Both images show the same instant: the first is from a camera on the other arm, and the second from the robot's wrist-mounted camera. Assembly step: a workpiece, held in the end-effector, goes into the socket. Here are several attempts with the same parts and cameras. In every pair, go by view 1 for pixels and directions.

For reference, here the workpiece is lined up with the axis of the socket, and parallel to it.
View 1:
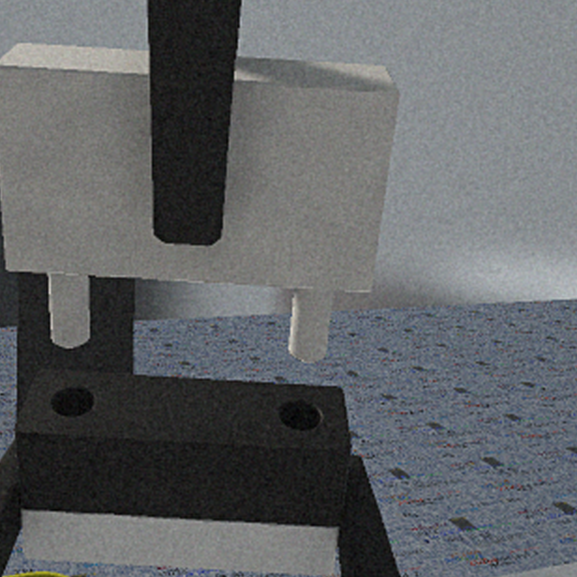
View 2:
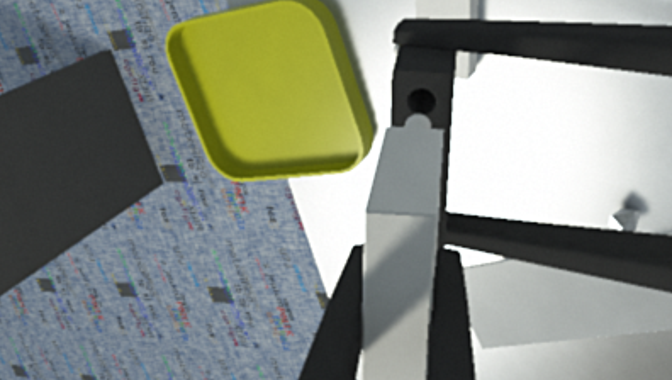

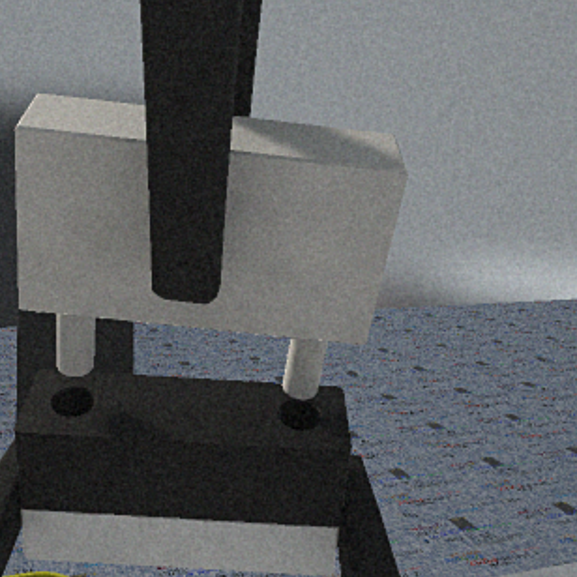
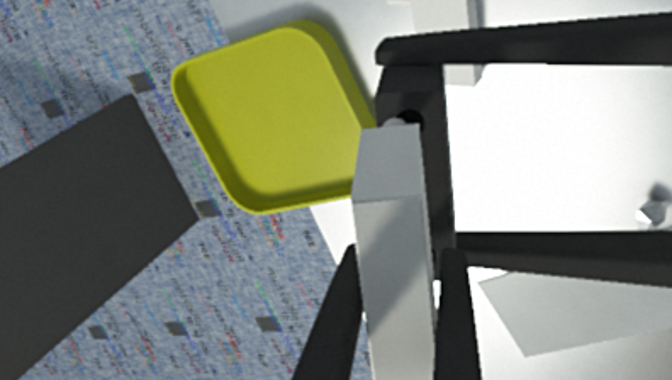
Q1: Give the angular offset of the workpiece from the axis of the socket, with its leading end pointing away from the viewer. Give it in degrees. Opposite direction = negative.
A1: 5

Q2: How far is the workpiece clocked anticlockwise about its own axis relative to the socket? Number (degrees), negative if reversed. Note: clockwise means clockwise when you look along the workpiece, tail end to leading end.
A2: 1
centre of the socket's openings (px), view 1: (187, 407)

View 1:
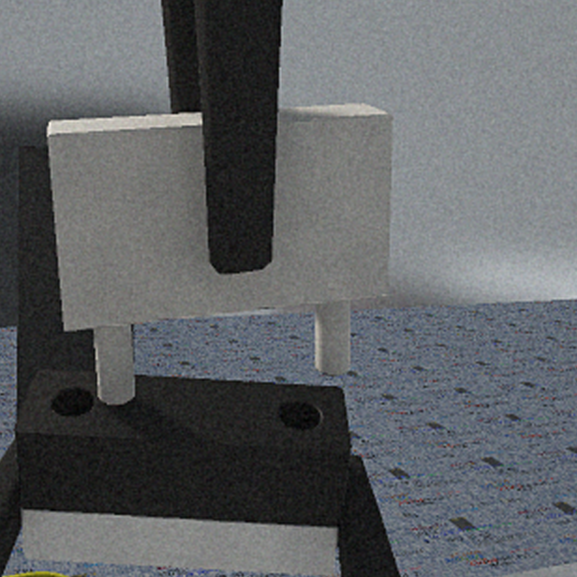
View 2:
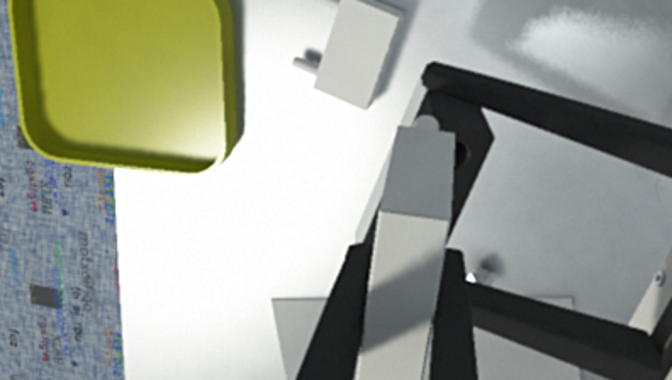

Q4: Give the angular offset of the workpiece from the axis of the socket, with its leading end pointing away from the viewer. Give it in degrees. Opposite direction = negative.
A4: -10

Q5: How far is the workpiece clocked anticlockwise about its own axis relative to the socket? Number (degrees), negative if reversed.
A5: 14
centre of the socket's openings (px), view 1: (187, 407)

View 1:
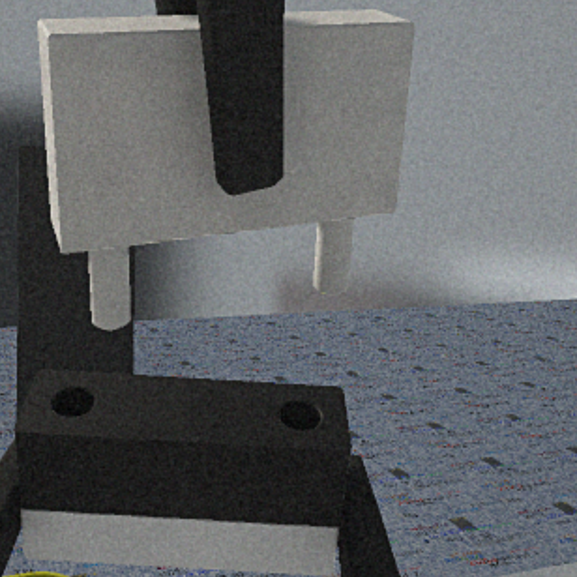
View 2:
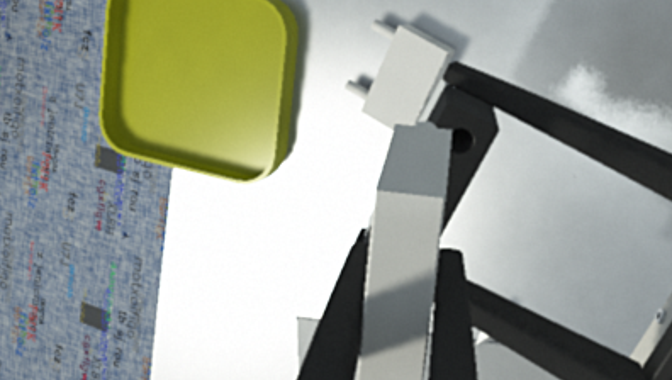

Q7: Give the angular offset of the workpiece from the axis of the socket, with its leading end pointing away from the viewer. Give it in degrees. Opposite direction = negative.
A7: -3

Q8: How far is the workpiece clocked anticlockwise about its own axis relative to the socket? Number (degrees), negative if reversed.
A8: 21
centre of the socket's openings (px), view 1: (187, 407)

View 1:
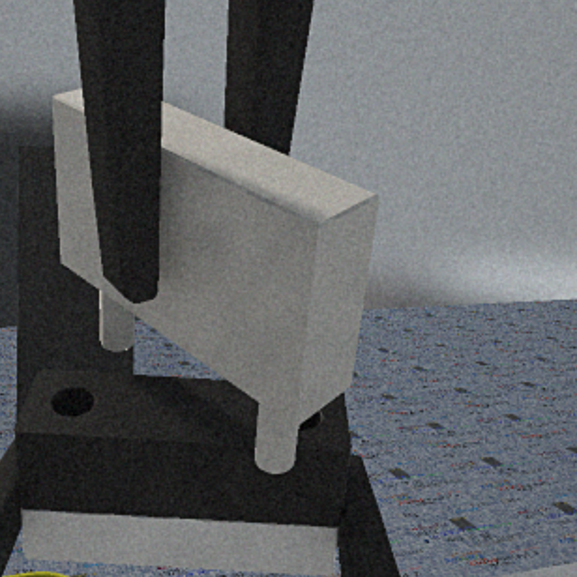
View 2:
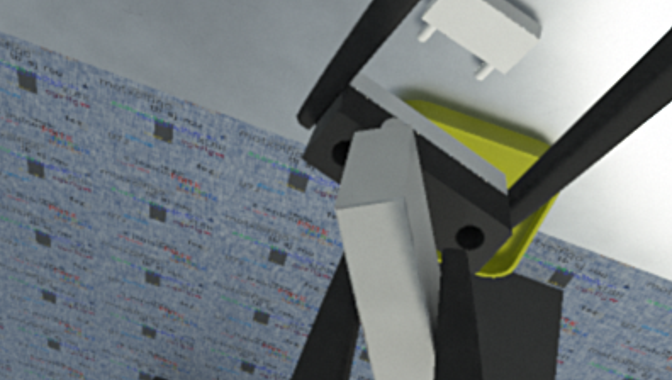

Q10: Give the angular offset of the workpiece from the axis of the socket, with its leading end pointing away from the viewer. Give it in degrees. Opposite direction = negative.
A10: 2

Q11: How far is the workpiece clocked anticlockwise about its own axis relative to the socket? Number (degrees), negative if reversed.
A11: -43
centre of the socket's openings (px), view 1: (187, 407)

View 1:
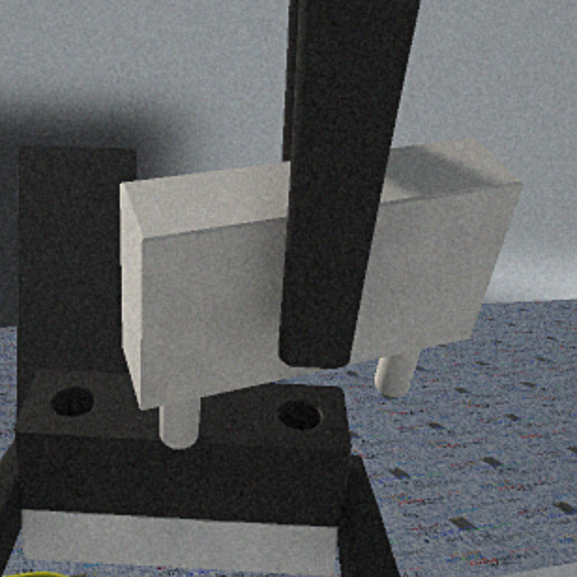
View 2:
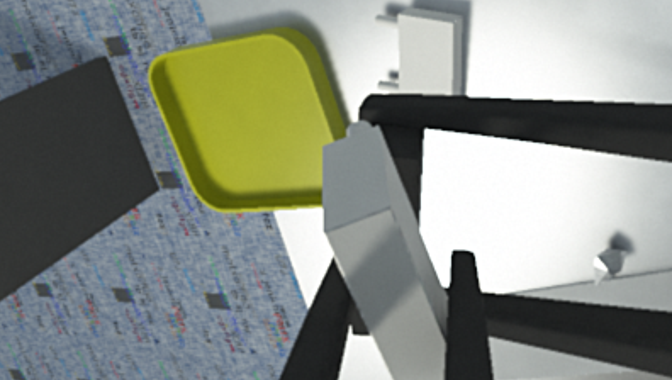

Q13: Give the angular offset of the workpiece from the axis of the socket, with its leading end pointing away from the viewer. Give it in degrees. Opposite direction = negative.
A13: 11

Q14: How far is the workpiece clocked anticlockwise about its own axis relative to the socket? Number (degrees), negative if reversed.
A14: 21
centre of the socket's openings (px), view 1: (187, 407)
